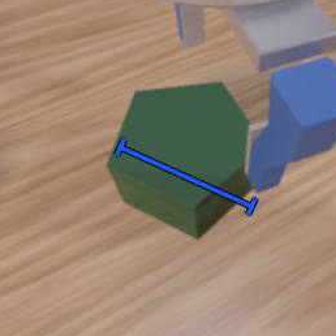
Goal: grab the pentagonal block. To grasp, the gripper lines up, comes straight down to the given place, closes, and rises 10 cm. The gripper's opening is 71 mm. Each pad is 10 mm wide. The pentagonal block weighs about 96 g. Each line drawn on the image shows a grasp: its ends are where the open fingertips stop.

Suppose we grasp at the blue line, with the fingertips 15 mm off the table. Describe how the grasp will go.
It's held firmly, and lifts cleanly.
